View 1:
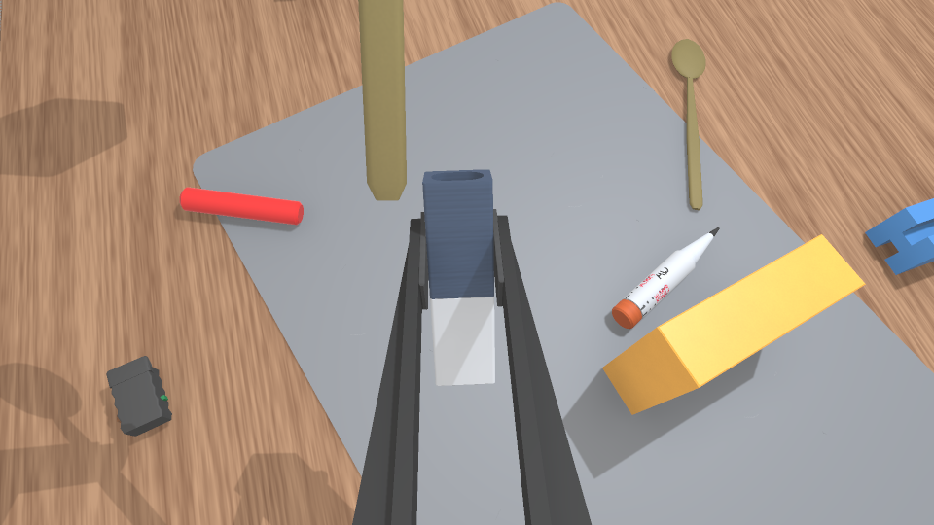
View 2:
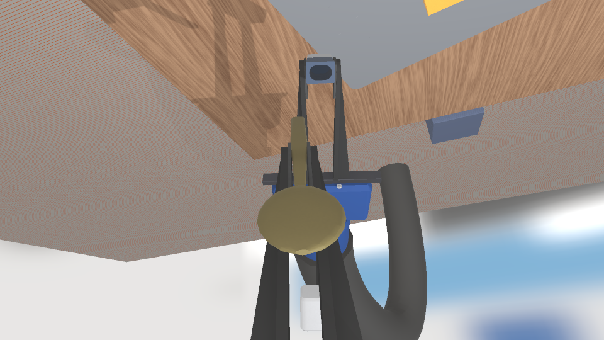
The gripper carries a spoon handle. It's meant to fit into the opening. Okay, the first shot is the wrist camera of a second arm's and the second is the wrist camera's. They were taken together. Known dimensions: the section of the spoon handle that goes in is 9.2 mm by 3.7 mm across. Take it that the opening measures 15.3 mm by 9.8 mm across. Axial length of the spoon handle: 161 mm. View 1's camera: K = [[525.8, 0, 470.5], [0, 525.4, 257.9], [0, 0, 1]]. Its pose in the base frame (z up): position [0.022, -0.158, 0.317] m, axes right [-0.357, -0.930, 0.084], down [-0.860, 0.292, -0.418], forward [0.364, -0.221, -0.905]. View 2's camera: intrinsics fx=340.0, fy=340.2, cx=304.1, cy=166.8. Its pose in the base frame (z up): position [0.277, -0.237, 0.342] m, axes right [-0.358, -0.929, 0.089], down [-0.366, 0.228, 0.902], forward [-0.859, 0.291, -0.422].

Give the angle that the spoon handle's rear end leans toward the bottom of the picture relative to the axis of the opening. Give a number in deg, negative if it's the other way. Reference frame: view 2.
-2
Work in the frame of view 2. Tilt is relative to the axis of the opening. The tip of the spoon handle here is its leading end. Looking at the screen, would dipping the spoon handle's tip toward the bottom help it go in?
No
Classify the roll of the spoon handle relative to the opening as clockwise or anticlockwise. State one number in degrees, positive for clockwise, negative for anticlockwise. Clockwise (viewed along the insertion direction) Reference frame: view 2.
0
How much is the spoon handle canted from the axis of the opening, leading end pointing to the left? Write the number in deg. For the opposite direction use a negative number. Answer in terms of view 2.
3
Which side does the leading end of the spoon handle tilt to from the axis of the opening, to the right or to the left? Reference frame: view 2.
Left
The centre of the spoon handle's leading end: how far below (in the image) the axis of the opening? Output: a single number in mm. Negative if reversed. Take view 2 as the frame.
30.9
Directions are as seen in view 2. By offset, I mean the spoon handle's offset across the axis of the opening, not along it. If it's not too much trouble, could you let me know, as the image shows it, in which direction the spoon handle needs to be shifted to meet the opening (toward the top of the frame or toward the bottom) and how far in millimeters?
Toward the top of the frame, 30.9 mm
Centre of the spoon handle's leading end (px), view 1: x=387, y=199
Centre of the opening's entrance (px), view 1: x=457, y=176
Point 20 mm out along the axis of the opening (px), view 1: x=454, y=104
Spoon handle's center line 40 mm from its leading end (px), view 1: x=381, y=11
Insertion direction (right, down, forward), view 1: [0.03, 0.92, 0.39]
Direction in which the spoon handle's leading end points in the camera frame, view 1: [-0.02, 0.93, 0.36]
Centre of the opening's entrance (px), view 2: x=320, y=72
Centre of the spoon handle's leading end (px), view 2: x=297, y=118
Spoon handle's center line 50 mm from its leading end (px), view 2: x=298, y=137
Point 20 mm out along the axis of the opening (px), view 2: x=321, y=76
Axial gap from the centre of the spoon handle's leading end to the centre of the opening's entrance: 2.5 mm
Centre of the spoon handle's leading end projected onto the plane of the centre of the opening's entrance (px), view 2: x=298, y=117
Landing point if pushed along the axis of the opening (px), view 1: x=388, y=209
